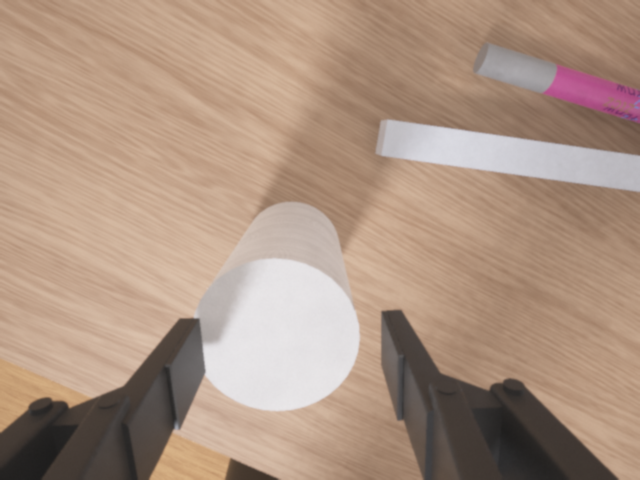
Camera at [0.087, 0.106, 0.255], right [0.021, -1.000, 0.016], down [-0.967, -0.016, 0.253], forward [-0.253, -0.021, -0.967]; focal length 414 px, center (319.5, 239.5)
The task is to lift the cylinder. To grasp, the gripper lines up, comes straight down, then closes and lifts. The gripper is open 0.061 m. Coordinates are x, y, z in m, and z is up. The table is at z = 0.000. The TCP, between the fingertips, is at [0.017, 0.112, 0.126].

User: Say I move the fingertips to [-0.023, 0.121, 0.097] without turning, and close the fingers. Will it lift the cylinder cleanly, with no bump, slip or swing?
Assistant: No.
